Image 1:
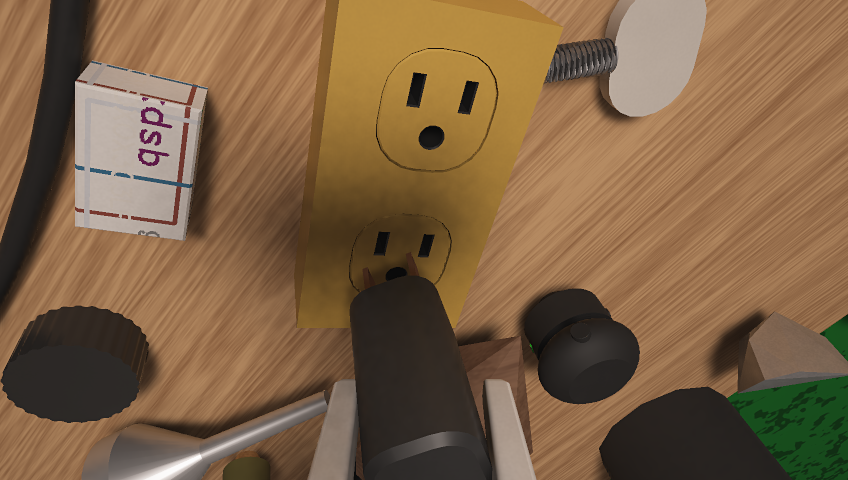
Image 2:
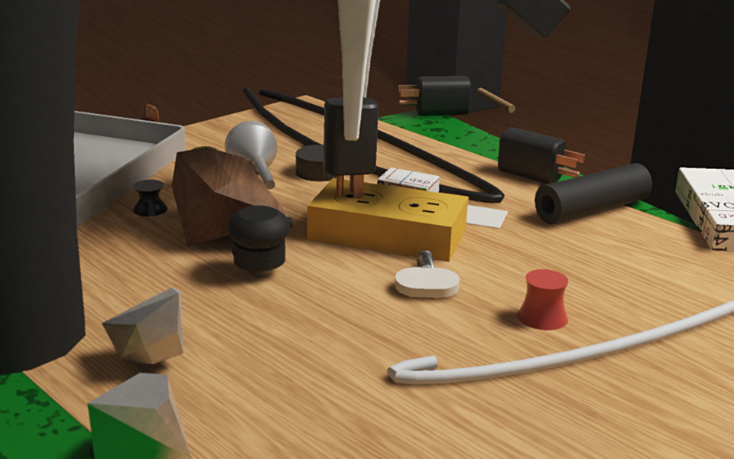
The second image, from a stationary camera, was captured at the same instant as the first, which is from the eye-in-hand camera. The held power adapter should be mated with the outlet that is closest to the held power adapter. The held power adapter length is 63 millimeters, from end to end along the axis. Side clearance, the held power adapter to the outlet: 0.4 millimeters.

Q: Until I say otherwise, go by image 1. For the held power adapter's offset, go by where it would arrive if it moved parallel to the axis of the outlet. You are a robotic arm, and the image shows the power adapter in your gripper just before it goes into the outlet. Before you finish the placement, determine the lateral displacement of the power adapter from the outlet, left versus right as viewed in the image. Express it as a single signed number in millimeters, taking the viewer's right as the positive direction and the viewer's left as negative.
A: -3 mm
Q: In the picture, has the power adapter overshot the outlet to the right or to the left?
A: It has overshot to the left.
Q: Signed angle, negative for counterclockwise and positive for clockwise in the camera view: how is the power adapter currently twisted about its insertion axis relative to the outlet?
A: -30°
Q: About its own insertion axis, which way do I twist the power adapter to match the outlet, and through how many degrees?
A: Clockwise, through 30 degrees.
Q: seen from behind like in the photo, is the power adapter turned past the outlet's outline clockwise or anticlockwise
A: anticlockwise
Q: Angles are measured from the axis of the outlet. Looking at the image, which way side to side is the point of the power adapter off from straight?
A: Right
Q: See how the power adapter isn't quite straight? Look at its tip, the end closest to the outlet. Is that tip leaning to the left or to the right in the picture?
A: Right
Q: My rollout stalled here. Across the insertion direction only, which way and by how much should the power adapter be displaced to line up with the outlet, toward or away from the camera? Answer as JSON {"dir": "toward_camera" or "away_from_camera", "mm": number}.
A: {"dir": "toward_camera", "mm": 6}
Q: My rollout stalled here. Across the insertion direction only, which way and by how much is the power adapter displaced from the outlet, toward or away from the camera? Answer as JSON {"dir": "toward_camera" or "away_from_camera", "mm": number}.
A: {"dir": "away_from_camera", "mm": 6}
